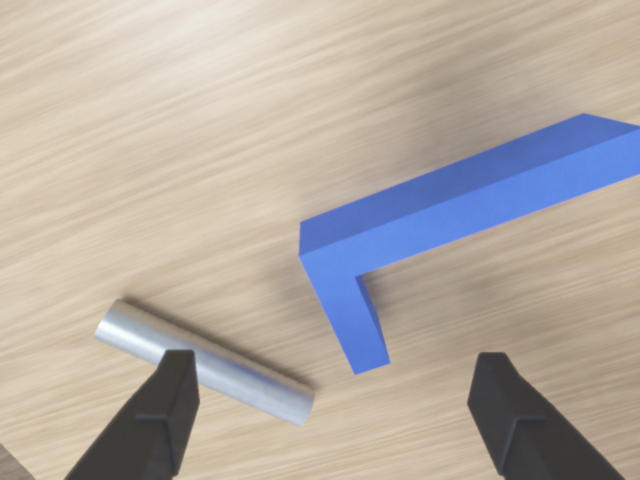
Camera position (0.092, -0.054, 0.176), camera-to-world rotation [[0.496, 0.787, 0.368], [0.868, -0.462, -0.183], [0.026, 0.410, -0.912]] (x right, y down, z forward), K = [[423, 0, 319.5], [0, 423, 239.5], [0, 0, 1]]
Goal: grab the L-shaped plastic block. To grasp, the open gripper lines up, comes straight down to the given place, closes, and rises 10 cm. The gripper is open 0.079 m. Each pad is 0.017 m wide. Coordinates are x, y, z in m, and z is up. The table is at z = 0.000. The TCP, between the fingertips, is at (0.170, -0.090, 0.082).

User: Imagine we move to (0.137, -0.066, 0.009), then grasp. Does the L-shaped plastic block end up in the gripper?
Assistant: No.

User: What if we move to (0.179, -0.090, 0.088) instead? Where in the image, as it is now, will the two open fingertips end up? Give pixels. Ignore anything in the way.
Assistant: (212, 413) and (490, 414)

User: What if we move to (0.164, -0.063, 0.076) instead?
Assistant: (269, 309) and (544, 312)
